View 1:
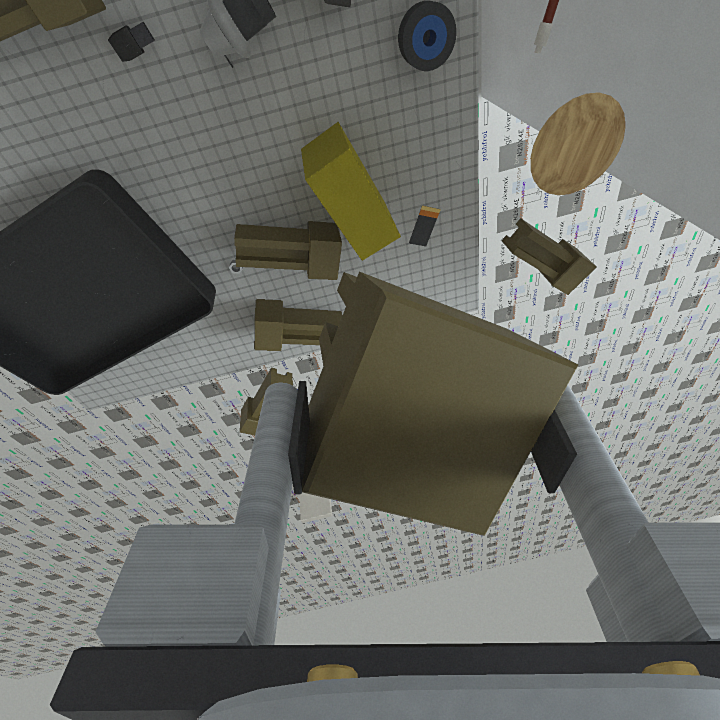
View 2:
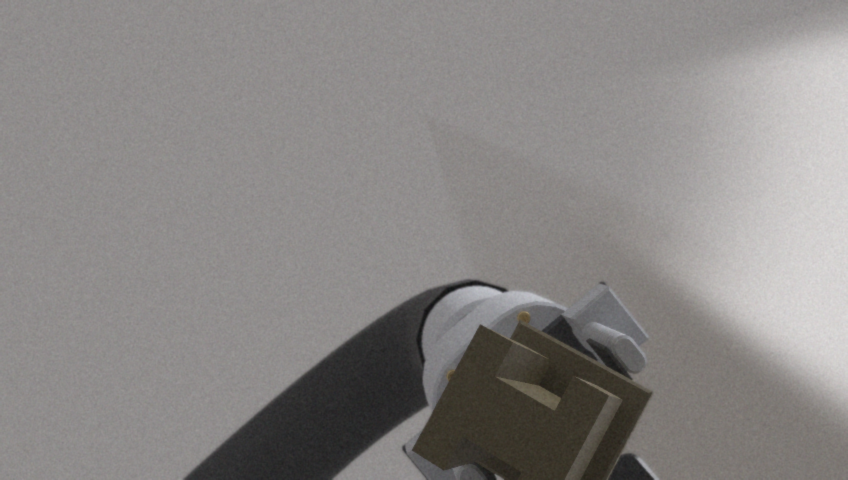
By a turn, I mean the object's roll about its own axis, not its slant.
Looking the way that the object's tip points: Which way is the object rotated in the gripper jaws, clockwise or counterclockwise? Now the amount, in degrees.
20.9 degrees clockwise
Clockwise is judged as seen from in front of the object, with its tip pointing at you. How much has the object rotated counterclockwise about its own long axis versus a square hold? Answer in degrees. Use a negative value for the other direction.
20.9
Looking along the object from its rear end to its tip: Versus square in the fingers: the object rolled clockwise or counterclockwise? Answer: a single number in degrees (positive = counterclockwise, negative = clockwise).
-20.9
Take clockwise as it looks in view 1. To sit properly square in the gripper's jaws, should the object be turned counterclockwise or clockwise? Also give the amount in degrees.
20.9 degrees counterclockwise
